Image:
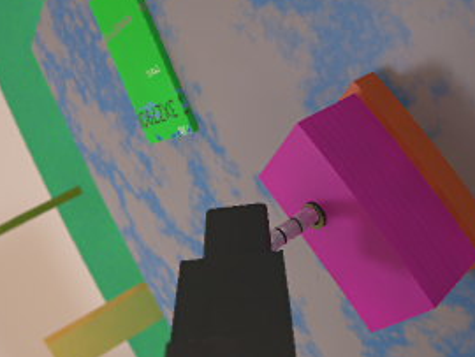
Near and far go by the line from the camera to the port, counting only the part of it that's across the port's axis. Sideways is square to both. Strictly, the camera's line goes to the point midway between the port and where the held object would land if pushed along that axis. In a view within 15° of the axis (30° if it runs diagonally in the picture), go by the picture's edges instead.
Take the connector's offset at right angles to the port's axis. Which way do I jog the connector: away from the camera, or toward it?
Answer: away
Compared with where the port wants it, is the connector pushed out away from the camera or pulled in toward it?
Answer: Pulled in
